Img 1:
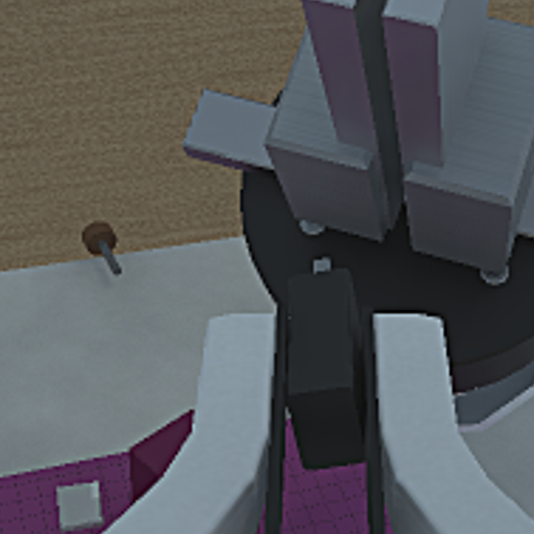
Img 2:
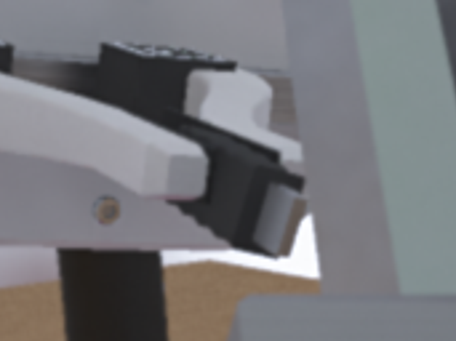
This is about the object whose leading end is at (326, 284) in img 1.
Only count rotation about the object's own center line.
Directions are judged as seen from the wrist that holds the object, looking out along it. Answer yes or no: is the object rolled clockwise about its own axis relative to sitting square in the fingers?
No
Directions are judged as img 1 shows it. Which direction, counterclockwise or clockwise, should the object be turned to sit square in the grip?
Clockwise
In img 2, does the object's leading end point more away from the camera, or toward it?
Toward
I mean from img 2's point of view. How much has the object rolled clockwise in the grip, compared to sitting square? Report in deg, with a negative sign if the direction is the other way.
10
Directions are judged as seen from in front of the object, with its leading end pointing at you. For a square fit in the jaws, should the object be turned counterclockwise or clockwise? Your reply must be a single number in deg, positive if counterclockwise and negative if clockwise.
10
